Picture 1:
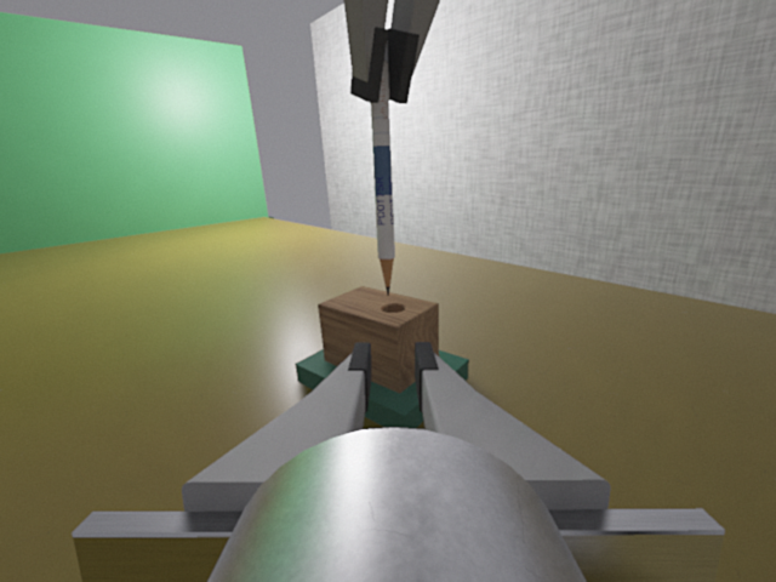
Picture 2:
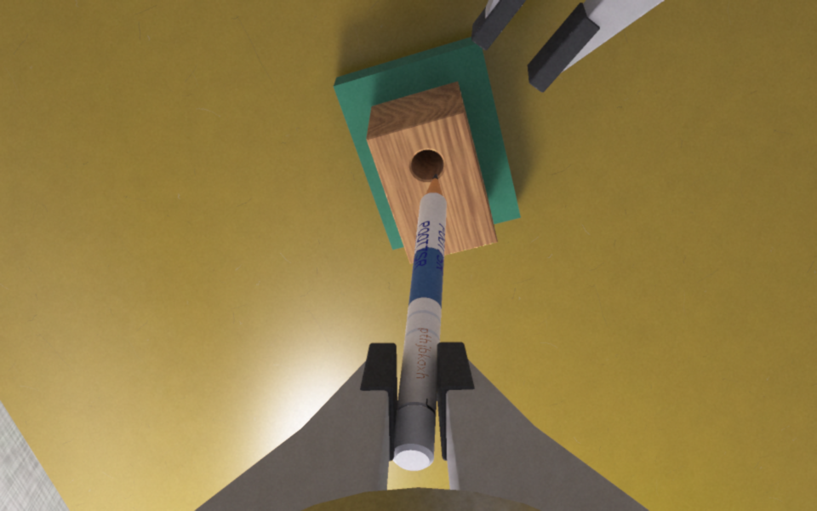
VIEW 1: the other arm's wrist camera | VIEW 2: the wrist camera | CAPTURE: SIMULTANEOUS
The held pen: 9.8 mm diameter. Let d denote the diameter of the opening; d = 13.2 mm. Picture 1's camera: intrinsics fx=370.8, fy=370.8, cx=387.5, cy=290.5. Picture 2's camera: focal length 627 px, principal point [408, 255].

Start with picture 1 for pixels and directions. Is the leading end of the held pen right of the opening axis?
no

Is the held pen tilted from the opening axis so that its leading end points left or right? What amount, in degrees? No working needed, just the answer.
left, 1°

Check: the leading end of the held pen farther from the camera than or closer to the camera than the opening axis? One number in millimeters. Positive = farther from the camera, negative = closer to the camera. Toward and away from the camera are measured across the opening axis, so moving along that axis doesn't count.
-2

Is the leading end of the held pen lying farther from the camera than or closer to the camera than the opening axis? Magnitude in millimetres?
closer, 2 mm

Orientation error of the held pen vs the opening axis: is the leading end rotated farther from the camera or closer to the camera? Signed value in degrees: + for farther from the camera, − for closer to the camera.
-7

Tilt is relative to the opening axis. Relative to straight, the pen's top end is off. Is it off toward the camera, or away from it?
away
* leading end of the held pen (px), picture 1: [388, 295]
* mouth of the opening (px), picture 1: [393, 308]
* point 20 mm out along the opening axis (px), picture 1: [391, 274]
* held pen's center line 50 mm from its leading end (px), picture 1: [384, 203]
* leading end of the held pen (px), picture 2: [435, 174]
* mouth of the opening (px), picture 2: [427, 165]
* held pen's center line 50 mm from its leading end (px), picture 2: [429, 251]
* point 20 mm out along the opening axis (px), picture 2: [428, 187]
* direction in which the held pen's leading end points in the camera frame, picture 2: [0.08, -0.60, 0.79]
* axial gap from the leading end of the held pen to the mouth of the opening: 8 mm
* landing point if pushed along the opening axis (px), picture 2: [435, 166]
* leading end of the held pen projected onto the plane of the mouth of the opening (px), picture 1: [388, 309]

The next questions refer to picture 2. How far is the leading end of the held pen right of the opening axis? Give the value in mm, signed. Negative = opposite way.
3

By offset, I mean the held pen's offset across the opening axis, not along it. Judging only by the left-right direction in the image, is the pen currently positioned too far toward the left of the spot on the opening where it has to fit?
No
